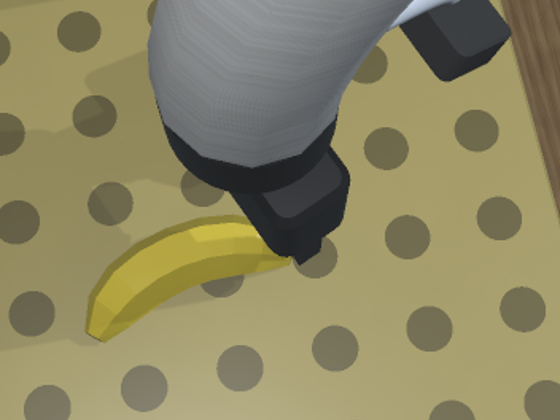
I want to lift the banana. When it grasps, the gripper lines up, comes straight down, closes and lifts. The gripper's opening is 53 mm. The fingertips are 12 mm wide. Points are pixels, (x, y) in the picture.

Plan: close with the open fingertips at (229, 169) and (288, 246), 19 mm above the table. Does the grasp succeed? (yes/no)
no
